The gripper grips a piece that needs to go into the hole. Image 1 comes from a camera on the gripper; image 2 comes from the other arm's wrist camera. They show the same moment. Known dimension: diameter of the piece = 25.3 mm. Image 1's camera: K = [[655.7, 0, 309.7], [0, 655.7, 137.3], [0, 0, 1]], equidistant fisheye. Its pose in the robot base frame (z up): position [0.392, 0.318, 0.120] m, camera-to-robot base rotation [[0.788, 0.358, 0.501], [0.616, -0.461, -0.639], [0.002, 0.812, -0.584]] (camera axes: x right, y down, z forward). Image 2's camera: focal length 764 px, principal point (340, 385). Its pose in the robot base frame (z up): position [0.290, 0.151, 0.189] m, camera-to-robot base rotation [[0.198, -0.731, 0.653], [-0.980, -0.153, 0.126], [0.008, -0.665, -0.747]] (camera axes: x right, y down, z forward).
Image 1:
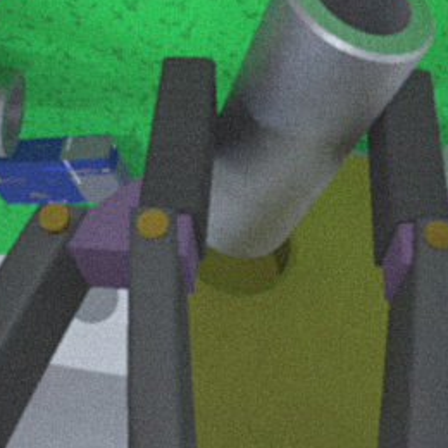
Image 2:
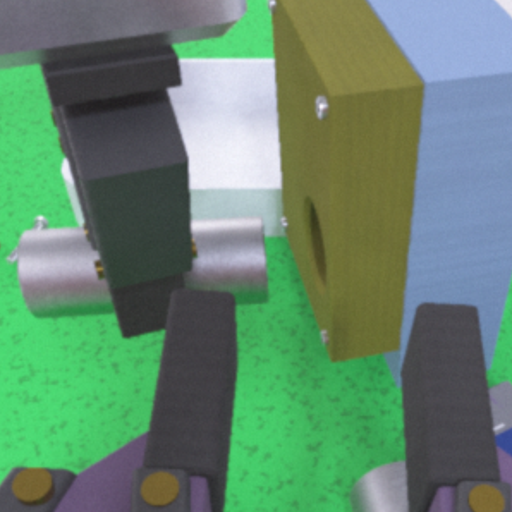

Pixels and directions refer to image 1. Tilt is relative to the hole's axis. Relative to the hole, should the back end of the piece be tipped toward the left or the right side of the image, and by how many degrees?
Toward the left side, 9.0 degrees
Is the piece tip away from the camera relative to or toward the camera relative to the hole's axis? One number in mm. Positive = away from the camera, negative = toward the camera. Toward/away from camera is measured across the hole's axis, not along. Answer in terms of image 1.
0.4
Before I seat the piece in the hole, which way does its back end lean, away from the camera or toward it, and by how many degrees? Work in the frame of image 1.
Away from the camera, by 2.1 degrees.
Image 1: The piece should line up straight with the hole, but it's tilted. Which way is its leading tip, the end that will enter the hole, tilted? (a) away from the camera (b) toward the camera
b
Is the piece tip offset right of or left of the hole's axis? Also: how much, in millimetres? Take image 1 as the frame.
left, 1.9 mm
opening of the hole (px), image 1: (240, 240)
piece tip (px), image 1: (239, 207)
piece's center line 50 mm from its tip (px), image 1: (321, 66)
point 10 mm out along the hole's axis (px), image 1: (244, 221)
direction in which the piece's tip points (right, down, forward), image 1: [-0.36, 0.56, 0.75]
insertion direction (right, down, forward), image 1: [-0.20, 0.57, 0.79]
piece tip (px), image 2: (265, 259)
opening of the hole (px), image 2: (314, 246)
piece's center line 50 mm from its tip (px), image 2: (92, 271)
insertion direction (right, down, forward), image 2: [0.97, -0.19, 0.18]
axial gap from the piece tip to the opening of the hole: 15.2 mm
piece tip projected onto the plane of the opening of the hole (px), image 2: (316, 251)
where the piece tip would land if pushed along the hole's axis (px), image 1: (232, 237)
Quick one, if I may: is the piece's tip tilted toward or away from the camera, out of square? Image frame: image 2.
Toward
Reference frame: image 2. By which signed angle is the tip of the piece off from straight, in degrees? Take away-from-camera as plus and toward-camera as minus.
-7.6°
